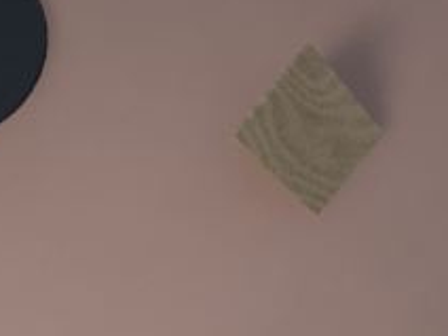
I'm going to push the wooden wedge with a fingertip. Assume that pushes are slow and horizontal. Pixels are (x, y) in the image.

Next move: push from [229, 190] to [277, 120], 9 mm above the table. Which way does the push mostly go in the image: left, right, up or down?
up

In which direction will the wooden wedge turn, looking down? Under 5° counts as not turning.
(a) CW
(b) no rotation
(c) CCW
a
